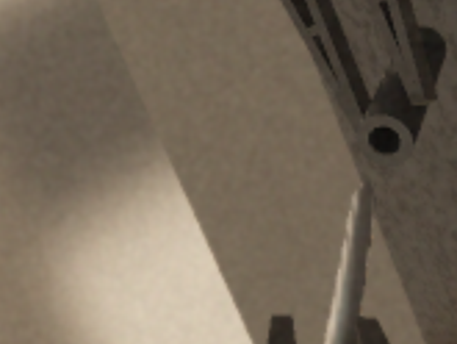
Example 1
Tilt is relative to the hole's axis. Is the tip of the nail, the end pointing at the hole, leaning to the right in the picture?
No
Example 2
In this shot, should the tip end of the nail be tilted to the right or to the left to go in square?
It should be tilted to the right.
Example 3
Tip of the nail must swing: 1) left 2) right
2
